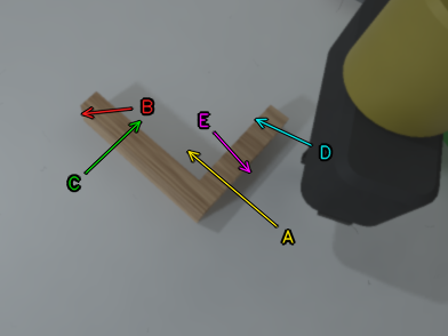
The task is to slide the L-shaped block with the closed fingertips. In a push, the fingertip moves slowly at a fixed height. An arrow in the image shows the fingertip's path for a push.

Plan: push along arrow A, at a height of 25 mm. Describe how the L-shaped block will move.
It slides along with almost no turn.
